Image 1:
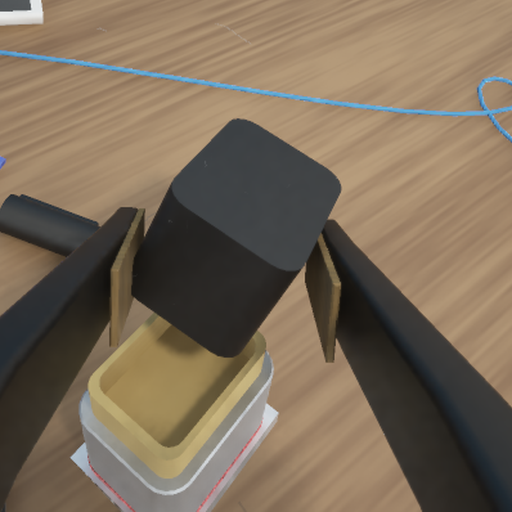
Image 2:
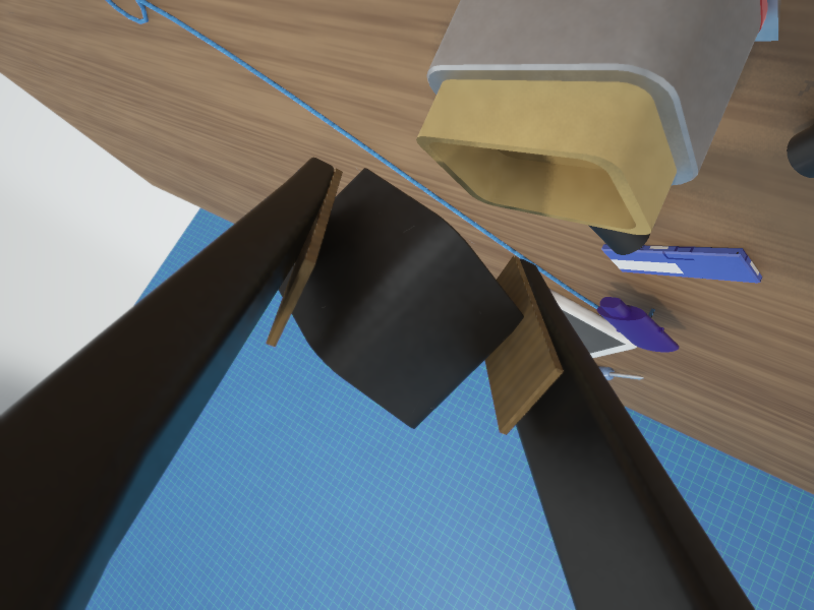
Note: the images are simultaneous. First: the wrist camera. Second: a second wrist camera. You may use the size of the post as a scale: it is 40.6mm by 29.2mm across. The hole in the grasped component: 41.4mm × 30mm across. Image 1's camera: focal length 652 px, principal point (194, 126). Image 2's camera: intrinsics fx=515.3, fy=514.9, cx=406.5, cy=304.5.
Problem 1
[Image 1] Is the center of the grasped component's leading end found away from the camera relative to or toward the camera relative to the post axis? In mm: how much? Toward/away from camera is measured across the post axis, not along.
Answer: 19 mm away

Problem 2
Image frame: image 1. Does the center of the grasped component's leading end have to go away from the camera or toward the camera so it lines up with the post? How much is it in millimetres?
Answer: 19 mm toward

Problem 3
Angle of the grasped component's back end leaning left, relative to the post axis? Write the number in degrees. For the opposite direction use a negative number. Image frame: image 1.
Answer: -19.6

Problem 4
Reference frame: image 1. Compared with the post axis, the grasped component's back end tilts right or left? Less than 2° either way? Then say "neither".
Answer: Right

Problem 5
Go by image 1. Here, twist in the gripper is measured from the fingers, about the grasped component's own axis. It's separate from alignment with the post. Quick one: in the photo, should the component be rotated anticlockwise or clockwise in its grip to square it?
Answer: It should be rotated anticlockwise in its grip.

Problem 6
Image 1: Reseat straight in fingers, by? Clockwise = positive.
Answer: -22.4°

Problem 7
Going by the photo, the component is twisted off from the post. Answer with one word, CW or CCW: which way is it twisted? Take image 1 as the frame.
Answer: CCW

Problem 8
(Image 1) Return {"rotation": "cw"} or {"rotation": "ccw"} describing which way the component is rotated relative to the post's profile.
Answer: {"rotation": "ccw"}

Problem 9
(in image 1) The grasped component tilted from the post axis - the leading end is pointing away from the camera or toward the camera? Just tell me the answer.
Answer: Toward

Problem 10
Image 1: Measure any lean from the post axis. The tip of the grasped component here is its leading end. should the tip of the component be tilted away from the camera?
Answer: yes
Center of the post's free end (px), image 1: (179, 363)
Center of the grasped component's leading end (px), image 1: (210, 271)
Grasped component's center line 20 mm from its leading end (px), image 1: (242, 219)
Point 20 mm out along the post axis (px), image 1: (181, 322)
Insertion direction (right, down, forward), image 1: [-0.03, 0.73, 0.69]
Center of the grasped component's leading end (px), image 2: (440, 240)
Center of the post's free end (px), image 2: (529, 185)
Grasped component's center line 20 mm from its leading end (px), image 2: (375, 304)
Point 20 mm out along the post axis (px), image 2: (486, 282)
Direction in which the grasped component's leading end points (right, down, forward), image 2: [0.71, -0.70, -0.01]
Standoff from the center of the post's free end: 13 mm
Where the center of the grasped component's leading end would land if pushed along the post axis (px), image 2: (464, 186)
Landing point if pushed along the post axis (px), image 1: (208, 298)

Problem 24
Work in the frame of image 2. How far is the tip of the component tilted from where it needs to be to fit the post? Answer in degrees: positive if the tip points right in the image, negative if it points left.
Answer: +21.2°
